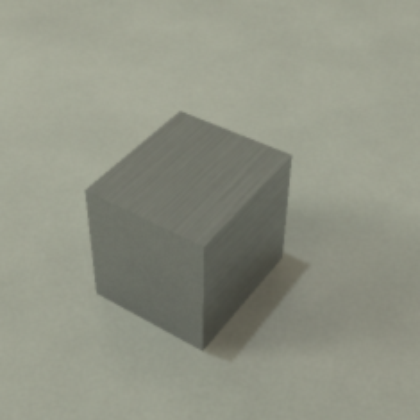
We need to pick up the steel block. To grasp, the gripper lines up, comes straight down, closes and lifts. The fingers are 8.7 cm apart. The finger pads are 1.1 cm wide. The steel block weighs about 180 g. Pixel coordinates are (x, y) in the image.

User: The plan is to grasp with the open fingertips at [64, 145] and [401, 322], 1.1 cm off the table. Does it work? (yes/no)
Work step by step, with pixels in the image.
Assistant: Way in: clear.
The fingers overlap it by 1.8 cm from their tips.
Width at the pads: 2.7 cm
Once gripped, the pads press on it head-on.
Weight: about 180 g
Center of mass: [191, 226], 0.7 cm horizontally from the middle of where it's gripped
The pads can hold that.
Answer: yes
